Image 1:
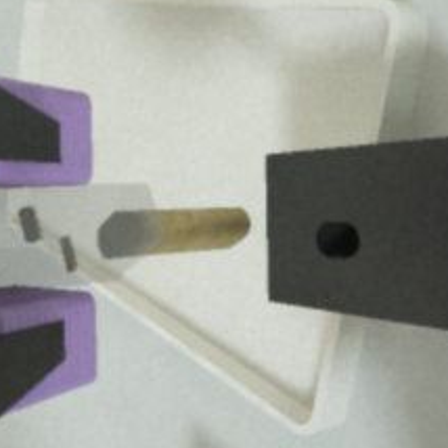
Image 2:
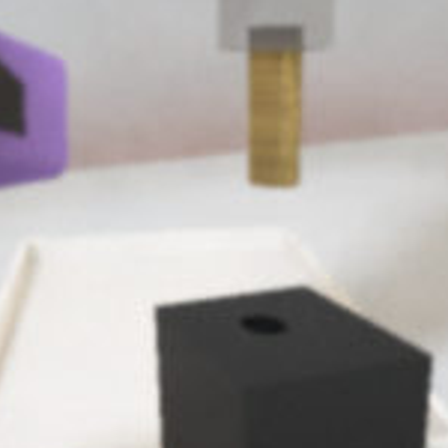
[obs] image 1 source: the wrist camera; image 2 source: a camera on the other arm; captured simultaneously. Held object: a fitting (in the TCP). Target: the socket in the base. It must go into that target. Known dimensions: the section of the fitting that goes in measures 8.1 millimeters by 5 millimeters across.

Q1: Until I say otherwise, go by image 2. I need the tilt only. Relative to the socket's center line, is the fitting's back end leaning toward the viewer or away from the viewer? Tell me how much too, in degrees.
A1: 0°
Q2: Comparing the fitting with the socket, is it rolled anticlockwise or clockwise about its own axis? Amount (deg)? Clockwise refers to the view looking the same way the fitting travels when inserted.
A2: Anticlockwise, 28°
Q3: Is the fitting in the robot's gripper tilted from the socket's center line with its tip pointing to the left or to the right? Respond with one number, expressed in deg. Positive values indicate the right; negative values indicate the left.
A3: 0
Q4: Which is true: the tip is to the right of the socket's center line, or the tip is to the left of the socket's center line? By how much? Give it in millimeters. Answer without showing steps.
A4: Right, 1 mm
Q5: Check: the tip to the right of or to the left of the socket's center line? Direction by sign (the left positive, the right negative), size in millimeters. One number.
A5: -1
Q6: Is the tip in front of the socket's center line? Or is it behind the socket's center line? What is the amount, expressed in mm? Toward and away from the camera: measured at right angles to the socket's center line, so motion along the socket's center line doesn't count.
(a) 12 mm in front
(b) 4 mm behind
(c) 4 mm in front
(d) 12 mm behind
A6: b
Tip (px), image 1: (234, 228)
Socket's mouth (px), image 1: (337, 240)
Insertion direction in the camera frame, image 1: [0.80, -0.02, 0.60]
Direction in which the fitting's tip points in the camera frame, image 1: [0.79, -0.02, 0.61]
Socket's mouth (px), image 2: (263, 324)
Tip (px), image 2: (273, 184)
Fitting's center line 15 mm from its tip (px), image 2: (274, 76)
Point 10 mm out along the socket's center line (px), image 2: (263, 260)
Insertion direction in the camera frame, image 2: [0.03, 0.93, 0.37]
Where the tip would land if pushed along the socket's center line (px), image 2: (272, 317)
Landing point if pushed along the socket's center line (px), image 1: (324, 222)
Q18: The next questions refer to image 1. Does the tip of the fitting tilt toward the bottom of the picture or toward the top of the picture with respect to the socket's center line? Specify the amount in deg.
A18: 0°
